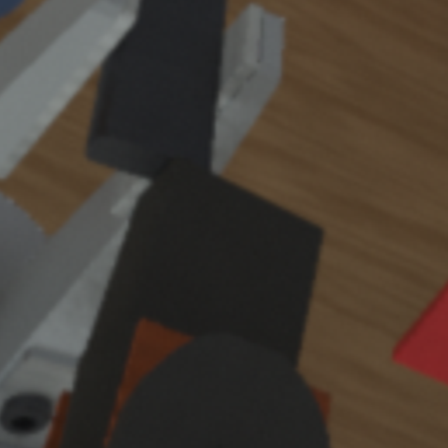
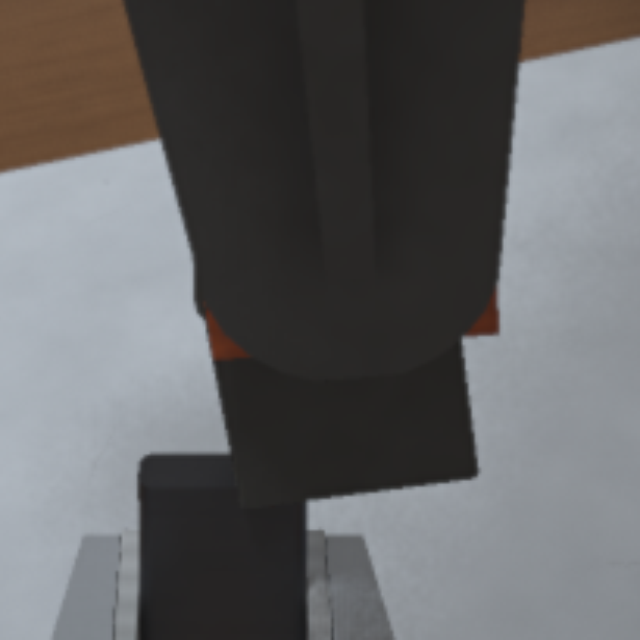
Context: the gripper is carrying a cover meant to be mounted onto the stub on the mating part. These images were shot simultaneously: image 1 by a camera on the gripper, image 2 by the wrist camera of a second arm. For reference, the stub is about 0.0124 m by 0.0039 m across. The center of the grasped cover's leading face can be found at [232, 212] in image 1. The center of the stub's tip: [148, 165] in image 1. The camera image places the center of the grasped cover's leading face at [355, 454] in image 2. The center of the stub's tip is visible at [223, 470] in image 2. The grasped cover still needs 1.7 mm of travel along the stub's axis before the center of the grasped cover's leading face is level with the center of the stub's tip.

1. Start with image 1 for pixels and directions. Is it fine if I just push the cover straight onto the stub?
No. Tilt the cover's rear end 10° right, pivoting on its leading end. Shift the cover 8 mm left and 5 mm closer to the camera. Then guide it straight on.
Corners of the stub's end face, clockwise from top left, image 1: [99, 132], [216, 172], [195, 195], [79, 157]
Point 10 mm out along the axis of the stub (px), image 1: [134, 265]
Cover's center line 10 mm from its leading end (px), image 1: [204, 313]
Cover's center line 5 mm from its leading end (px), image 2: [346, 398]
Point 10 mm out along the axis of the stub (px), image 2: [223, 350]
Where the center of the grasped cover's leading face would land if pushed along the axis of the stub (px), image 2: [354, 474]
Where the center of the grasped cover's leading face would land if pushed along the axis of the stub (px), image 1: [233, 196]

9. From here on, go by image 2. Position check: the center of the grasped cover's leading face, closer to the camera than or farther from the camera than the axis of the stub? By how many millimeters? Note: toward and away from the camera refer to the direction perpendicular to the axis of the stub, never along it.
0 mm
